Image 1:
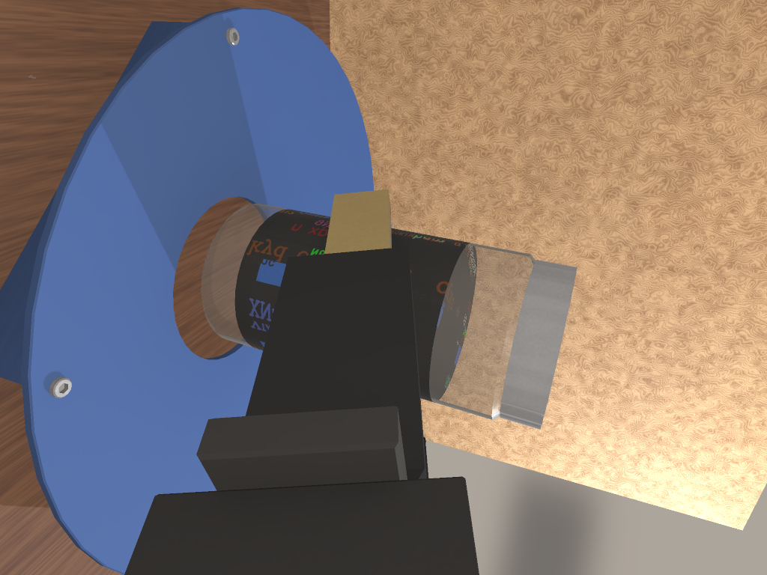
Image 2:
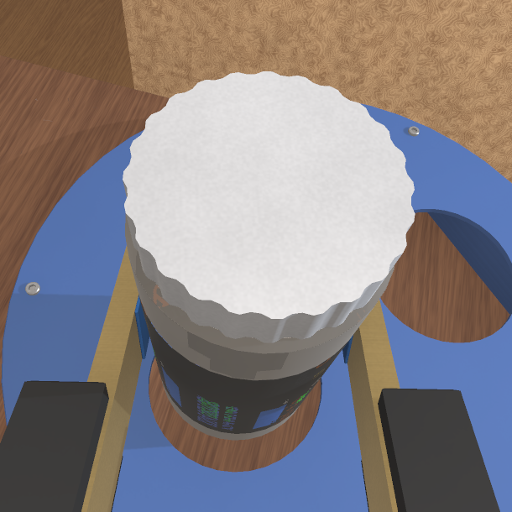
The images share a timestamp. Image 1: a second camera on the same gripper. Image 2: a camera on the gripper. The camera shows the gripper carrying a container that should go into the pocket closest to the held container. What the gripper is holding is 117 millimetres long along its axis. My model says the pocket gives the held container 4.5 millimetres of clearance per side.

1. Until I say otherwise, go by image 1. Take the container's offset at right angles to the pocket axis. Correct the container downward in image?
Yes

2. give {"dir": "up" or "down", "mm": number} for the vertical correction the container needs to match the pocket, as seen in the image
{"dir": "down", "mm": 3.8}

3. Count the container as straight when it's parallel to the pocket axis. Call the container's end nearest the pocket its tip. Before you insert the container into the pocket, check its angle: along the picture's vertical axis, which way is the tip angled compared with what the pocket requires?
Up

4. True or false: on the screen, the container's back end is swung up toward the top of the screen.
False

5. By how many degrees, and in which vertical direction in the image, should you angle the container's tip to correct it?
1.9° down

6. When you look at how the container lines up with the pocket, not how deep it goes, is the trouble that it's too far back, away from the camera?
Yes

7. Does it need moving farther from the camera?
No.

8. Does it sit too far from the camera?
Yes.

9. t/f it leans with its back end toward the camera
true

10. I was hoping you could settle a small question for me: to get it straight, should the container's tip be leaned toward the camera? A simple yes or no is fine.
Yes

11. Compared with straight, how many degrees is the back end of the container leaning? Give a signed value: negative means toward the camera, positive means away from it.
-1.8°
